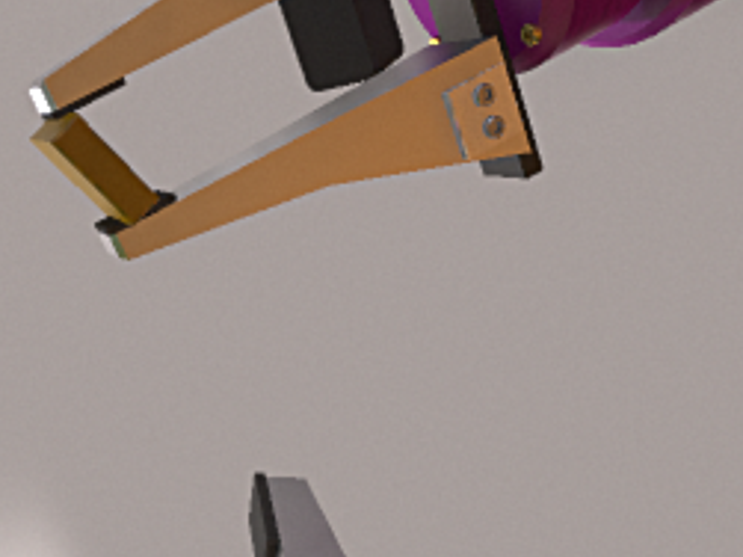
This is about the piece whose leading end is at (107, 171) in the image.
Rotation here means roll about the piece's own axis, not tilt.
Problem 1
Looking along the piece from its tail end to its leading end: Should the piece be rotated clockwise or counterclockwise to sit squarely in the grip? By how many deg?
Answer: Counterclockwise, 20 degrees
